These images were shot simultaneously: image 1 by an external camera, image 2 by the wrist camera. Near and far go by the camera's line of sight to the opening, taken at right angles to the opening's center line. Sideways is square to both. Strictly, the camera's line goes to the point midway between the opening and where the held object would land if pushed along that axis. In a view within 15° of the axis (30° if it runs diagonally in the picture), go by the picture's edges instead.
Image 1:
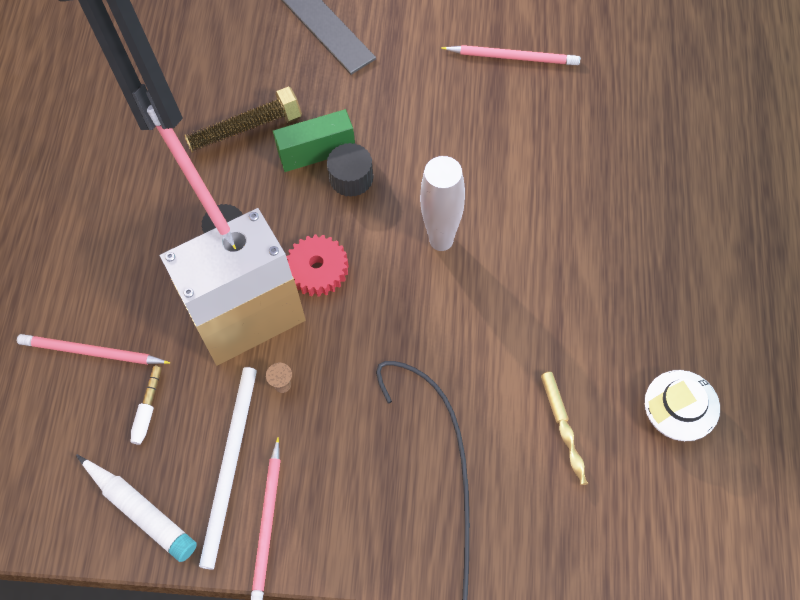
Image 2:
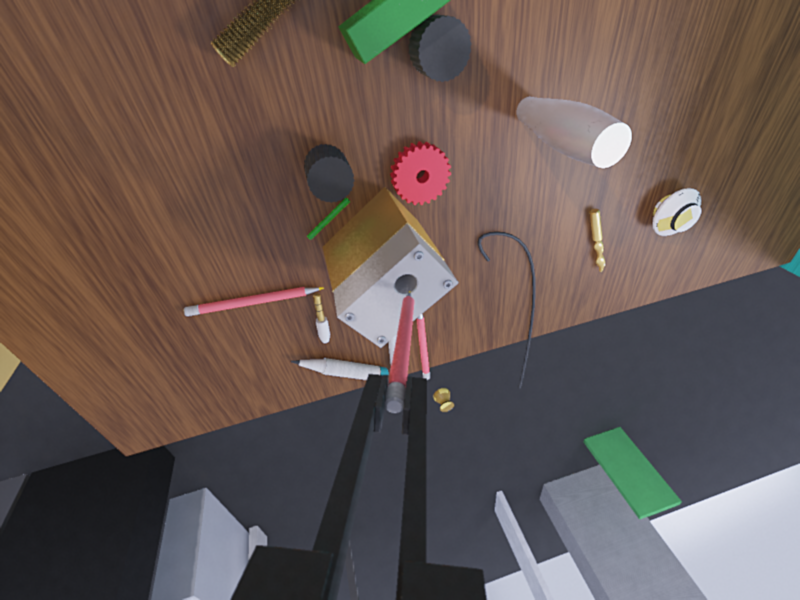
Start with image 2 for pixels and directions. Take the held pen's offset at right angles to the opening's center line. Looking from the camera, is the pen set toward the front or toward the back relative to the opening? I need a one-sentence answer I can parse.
It is set toward the back.
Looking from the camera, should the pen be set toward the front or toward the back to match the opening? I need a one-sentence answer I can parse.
It should be set toward the front.
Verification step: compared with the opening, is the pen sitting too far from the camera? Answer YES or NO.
YES
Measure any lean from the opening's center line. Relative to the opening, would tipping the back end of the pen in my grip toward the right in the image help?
Yes
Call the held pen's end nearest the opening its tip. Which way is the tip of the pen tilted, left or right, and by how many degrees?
Right, 12 degrees
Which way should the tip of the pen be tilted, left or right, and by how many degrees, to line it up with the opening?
Left, 12 degrees
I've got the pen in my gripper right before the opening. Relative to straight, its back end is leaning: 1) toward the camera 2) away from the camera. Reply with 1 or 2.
1
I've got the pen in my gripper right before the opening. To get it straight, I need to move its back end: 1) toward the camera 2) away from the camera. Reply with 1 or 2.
2
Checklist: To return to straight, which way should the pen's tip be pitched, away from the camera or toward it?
The tip should be pitched 17° toward the camera.
